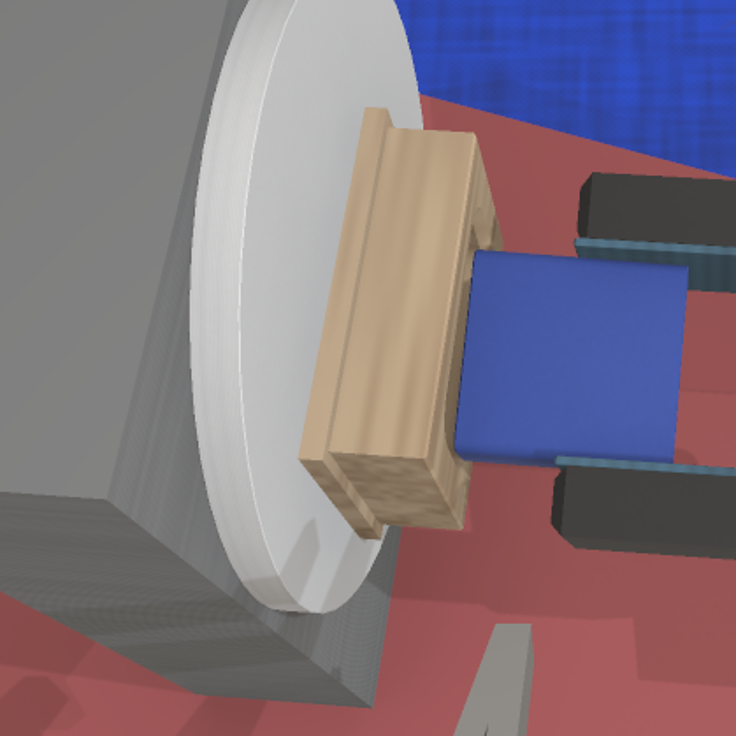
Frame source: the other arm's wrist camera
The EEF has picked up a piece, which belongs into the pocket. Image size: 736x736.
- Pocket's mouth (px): (469, 337)
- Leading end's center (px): (469, 355)
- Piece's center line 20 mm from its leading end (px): (600, 366)
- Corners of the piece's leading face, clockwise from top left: (474, 245), (485, 269), (464, 462), (452, 450)
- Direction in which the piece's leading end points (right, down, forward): [-1.00, -0.08, 0.01]
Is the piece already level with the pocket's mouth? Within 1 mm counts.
Yes
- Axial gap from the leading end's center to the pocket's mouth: 0.4 mm
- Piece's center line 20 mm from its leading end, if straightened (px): (600, 364)
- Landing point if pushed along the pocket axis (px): (467, 355)
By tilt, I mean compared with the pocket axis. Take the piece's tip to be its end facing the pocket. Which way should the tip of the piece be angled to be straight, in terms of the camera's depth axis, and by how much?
Away from the camera, 2°
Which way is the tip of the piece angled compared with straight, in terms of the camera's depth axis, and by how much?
Toward the camera, 2°
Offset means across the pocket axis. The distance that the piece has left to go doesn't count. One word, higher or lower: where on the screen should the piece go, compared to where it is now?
higher
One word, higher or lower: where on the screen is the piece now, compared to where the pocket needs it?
lower
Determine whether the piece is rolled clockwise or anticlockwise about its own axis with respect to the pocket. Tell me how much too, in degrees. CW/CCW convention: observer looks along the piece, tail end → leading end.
11° anticlockwise
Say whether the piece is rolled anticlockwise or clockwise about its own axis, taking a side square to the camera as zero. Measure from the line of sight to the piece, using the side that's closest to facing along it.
Clockwise
